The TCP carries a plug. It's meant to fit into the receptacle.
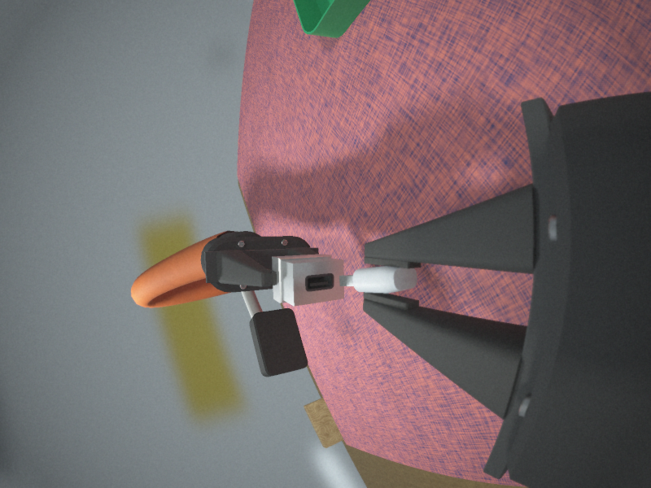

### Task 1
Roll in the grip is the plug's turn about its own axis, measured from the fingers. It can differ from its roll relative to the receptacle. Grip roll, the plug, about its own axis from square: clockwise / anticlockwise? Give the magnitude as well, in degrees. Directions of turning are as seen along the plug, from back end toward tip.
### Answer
Anticlockwise, 0.3 degrees
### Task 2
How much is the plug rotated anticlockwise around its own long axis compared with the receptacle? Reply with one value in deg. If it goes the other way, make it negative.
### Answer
-1.6
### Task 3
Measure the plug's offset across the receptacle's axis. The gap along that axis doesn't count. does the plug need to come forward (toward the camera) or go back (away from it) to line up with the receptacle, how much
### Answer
forward, 8.0 mm
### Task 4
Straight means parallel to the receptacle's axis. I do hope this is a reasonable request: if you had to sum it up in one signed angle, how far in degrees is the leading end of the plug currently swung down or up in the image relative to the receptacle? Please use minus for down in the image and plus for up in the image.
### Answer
-7.2°
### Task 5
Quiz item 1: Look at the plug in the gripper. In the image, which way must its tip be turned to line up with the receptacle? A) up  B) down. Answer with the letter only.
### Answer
A
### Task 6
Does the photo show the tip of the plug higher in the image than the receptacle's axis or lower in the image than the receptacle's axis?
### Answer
Higher
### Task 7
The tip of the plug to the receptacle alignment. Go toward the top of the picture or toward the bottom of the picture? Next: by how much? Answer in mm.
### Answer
Down, 4.6 mm
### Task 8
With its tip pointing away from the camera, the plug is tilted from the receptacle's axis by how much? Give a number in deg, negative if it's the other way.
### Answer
+5.8
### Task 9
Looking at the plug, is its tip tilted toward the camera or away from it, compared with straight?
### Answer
away
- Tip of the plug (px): (351, 279)
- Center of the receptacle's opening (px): (320, 282)
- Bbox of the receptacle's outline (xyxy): [307, 275, 331, 289]
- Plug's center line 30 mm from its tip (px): (396, 278)
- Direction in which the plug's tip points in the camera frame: [-0.45, 0.13, 0.89]
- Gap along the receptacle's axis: 11.7 mm
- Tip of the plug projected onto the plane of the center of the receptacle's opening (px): (336, 276)
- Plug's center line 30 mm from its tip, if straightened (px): (400, 290)
